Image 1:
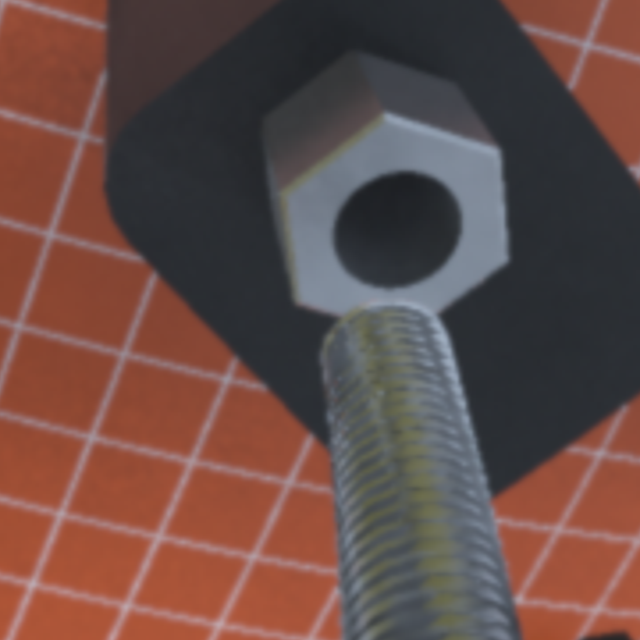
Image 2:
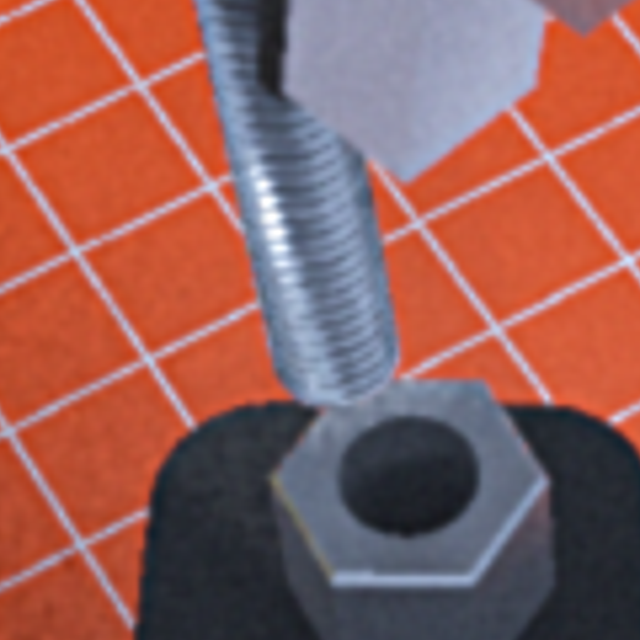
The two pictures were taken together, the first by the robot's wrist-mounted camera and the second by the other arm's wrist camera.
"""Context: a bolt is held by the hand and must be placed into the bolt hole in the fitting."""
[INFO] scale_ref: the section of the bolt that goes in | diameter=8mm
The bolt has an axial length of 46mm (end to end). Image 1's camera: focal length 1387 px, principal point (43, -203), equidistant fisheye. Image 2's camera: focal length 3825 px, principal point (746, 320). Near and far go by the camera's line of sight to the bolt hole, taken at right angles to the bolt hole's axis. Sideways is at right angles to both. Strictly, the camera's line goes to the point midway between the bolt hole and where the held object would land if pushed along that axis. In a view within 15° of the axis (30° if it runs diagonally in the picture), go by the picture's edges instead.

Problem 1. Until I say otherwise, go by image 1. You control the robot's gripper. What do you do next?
Tilt the bolt's rear end 4.3° to the right and 4.2° further from the camera, pivoting on its tip. Move the bolt 3.5 mm to the right and 0.7 mm nearer to the camera. Then guide it straight in.
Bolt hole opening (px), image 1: (398, 231)
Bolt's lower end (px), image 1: (385, 351)
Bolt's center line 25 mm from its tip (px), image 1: (426, 609)
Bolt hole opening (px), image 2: (408, 475)
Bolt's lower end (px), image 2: (337, 361)
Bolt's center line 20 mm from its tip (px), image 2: (294, 142)
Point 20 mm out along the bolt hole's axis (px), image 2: (387, 298)
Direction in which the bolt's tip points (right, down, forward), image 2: [0.04, 0.63, 0.77]
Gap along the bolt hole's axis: 12.6 mm
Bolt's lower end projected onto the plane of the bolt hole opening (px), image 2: (353, 470)
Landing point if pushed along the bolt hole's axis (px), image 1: (353, 258)
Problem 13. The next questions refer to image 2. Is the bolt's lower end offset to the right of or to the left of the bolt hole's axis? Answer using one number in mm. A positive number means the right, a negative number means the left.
-3.5
